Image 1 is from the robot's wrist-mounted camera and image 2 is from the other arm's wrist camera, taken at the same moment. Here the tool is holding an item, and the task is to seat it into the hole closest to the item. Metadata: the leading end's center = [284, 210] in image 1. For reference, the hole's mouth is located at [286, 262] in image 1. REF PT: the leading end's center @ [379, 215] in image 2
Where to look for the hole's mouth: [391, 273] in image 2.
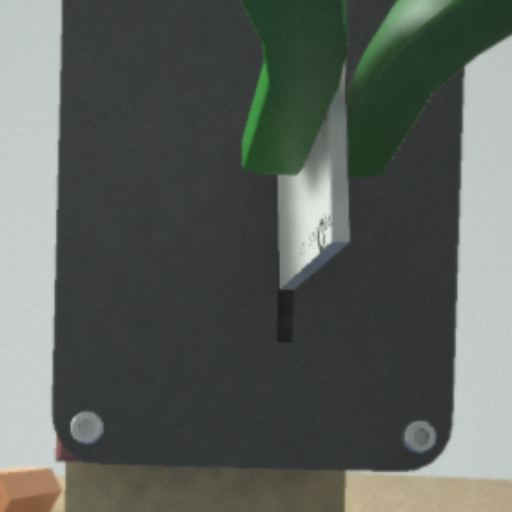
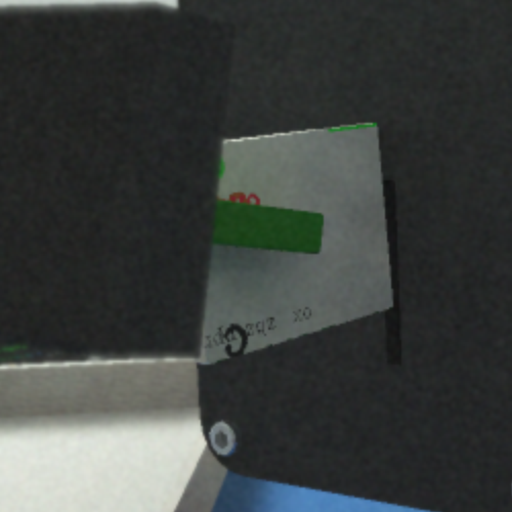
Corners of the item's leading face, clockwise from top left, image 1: [276, 130], [289, 130], [293, 290], [279, 290]
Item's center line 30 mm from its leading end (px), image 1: [333, 138]
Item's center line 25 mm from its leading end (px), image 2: [236, 246]
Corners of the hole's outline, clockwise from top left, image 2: [380, 180], [395, 180], [401, 365], [386, 363]
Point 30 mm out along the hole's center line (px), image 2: [224, 318]
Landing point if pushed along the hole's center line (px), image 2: [384, 214]
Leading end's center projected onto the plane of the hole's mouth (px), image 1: [283, 212]

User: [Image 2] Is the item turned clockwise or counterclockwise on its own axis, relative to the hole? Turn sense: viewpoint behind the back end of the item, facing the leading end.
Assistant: Counterclockwise

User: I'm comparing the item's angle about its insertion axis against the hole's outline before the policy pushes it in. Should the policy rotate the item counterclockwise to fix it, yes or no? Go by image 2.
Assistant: No.

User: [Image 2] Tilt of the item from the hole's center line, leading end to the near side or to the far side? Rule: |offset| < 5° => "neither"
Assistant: neither

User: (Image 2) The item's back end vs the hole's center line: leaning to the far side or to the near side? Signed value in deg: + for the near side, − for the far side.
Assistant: -2

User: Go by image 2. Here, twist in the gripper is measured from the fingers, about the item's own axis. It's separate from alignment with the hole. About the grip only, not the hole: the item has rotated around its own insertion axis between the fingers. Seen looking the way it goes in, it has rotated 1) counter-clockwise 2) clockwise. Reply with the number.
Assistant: 1

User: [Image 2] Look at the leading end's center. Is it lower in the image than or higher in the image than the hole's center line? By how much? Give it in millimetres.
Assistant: Higher, 7.6 mm
